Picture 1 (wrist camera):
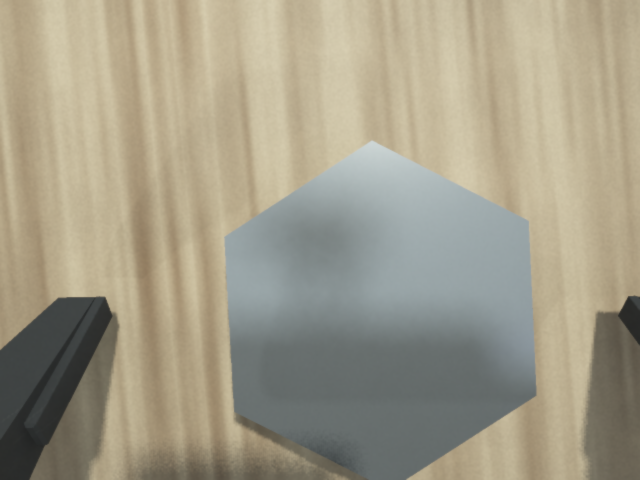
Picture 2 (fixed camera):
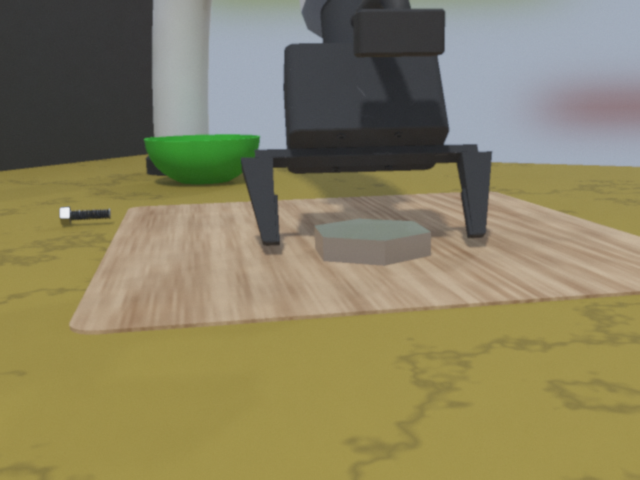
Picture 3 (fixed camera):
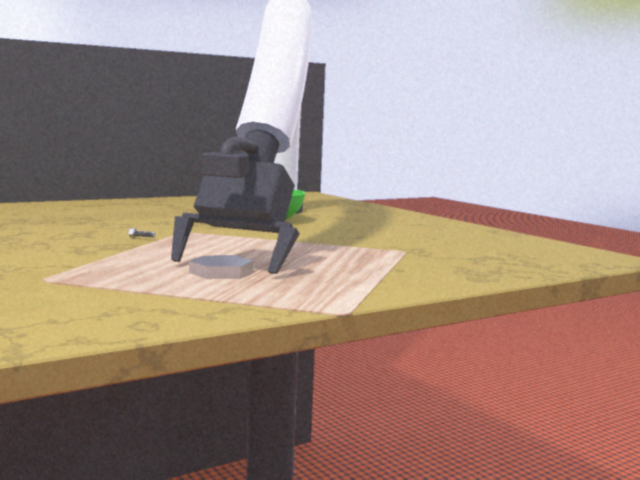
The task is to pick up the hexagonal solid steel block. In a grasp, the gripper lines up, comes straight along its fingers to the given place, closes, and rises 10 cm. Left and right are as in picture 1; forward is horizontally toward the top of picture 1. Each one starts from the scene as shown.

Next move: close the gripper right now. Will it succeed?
Yes

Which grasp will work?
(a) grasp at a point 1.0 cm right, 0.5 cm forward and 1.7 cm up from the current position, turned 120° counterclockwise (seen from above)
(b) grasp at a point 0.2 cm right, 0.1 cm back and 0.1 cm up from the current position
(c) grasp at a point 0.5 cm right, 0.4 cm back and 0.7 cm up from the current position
(b)

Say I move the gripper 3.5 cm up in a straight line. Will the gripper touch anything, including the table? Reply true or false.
false

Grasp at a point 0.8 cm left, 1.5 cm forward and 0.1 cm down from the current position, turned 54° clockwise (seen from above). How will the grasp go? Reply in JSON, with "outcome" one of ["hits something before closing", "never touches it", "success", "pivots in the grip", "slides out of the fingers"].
{"outcome": "success"}

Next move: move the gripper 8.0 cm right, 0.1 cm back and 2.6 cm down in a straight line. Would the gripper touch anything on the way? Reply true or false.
true

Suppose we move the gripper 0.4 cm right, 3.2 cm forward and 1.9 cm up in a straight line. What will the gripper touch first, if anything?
Nothing

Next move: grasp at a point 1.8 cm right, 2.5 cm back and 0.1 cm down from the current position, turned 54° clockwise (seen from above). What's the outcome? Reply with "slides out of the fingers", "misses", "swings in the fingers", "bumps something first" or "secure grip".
bumps something first

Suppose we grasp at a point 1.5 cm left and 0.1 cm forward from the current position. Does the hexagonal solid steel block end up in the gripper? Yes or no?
Yes

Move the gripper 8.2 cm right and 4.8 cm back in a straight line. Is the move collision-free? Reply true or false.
false

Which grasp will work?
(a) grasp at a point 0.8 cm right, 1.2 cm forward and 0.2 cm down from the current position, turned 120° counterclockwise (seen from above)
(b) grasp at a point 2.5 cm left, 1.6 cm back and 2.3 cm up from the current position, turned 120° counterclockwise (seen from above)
(a)

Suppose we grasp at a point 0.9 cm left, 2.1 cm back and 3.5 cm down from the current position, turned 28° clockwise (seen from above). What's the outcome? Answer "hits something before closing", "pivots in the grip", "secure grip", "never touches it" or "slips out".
hits something before closing

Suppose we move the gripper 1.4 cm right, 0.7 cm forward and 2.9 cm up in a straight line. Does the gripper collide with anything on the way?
No.
